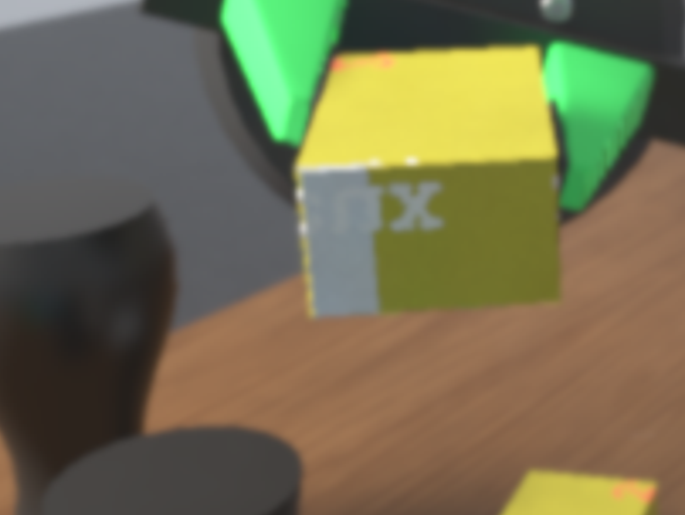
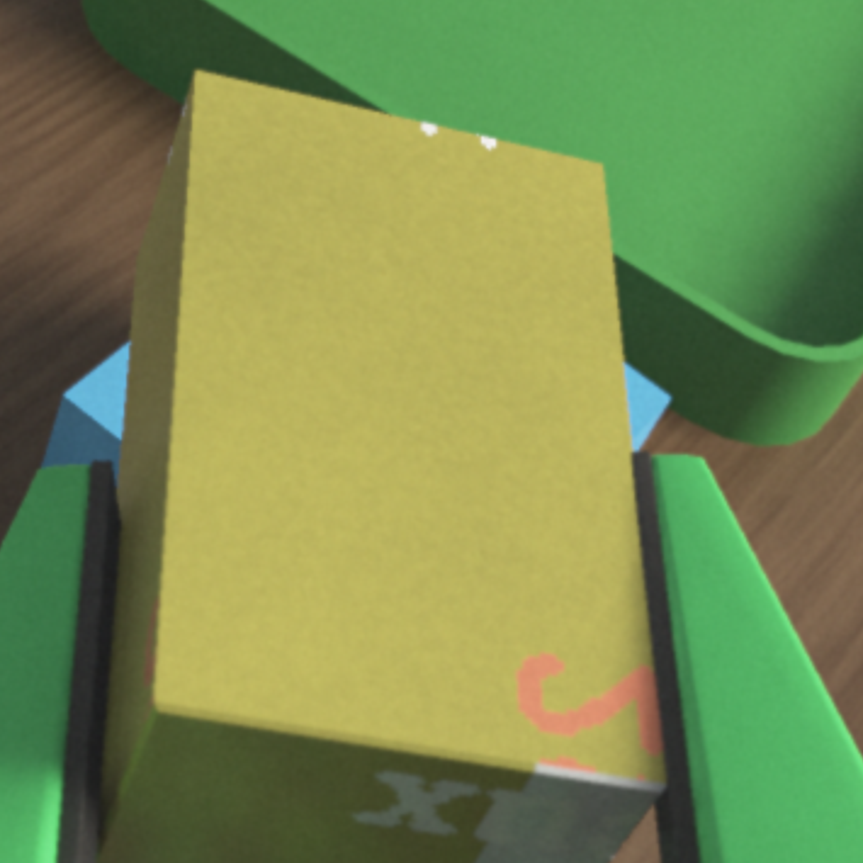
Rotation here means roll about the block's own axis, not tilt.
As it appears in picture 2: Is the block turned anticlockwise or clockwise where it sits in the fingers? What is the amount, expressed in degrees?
Clockwise, 18°
